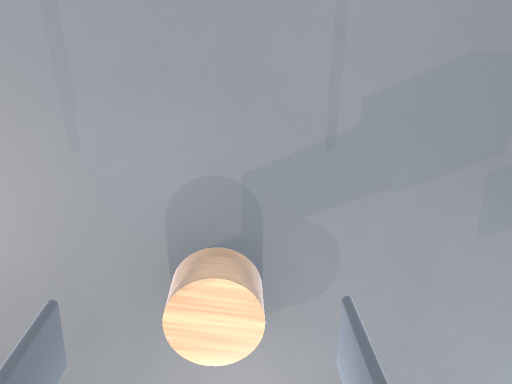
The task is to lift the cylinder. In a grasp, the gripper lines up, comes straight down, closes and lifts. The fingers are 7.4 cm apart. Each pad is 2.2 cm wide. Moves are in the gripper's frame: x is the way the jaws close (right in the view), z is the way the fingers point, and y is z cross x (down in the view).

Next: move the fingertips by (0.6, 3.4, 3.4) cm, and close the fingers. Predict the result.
A finger catches its edge, and pushes it aside.
